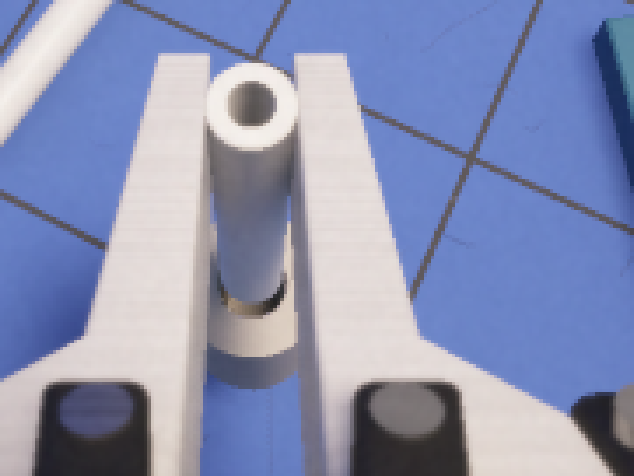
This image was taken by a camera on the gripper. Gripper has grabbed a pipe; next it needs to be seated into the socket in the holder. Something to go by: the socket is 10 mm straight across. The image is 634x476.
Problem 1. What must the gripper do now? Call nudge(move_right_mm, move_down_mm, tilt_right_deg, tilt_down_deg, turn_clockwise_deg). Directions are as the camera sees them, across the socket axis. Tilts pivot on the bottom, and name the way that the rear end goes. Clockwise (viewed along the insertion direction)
nudge(0.2, 0.0, 0, 0, 0)
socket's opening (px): x=252, y=282
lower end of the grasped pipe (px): x=251, y=271
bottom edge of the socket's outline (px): x=252, y=316
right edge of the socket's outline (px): x=286, y=282
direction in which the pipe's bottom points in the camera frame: [0.00, 0.47, 0.89]
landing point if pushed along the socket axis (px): x=251, y=282
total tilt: 0°
